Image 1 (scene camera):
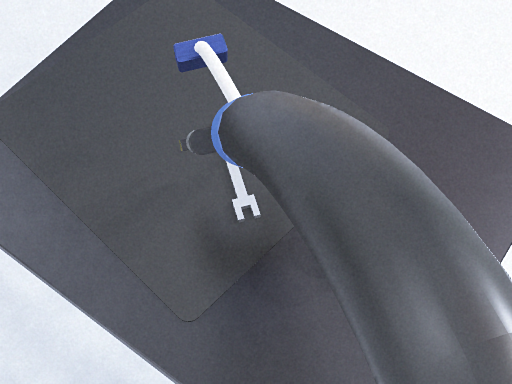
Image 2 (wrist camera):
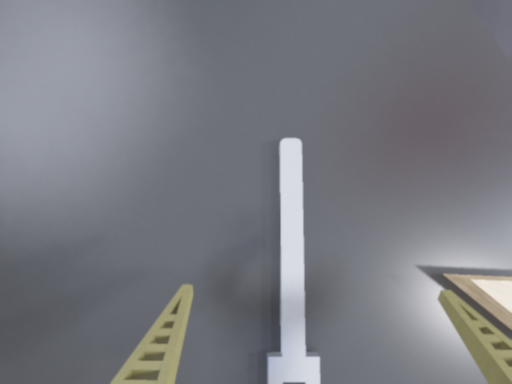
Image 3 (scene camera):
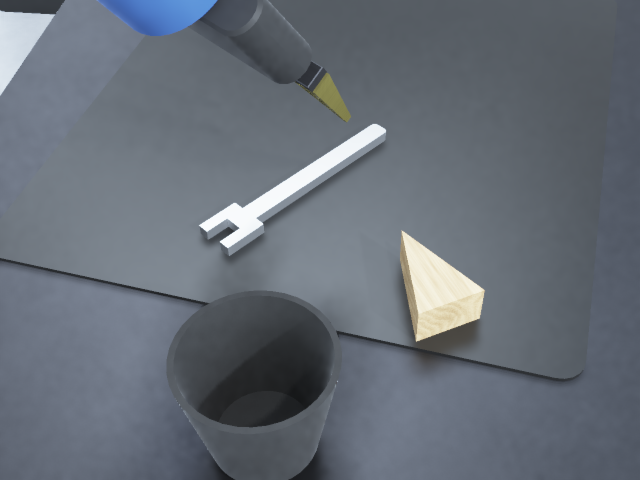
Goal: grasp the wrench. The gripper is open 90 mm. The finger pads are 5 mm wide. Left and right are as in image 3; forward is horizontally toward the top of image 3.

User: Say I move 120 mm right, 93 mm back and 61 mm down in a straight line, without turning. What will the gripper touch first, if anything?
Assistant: Nothing
